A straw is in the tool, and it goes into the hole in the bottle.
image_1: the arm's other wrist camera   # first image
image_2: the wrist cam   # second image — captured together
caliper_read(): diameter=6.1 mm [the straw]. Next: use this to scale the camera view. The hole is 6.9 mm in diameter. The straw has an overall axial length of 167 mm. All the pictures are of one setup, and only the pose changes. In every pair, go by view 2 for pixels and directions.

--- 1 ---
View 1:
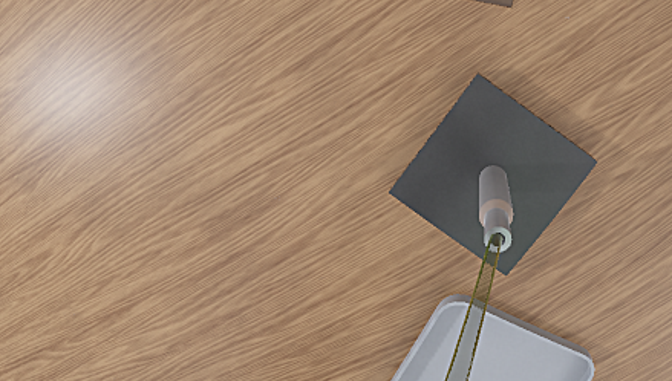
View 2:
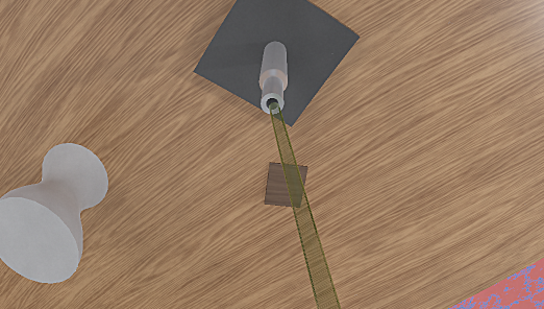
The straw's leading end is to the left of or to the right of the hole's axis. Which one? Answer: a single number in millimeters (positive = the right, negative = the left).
1.2
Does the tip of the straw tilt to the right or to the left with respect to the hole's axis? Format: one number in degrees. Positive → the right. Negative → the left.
-6
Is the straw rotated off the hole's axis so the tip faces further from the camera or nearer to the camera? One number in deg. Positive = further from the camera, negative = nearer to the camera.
1
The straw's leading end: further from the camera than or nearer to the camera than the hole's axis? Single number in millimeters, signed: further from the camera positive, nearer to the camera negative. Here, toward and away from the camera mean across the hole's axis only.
1.1
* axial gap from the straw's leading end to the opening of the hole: 2.7 mm

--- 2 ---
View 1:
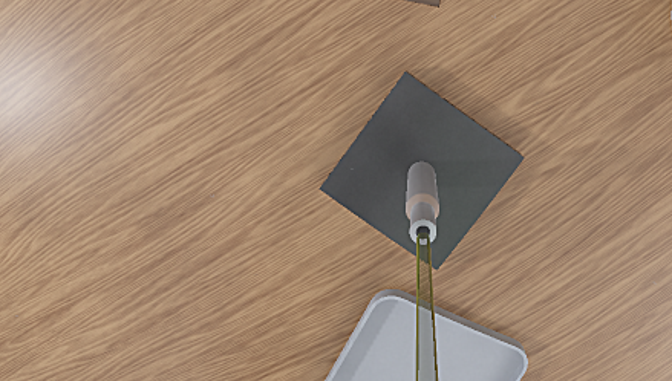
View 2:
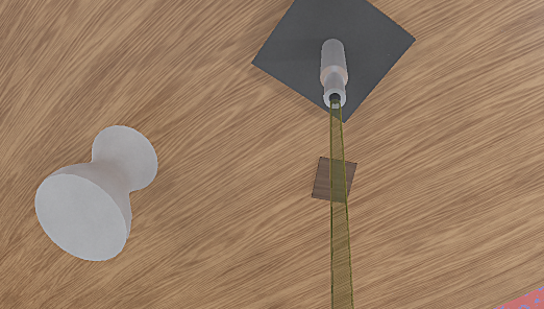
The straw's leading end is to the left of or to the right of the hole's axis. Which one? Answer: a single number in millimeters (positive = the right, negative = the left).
0.0
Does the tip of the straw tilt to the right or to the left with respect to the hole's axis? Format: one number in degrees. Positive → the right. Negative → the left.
0
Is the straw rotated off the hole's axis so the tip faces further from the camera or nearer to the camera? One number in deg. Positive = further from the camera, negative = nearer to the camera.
0
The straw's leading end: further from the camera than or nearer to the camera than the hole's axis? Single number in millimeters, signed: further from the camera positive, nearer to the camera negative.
0.0
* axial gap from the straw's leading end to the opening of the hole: 8.9 mm
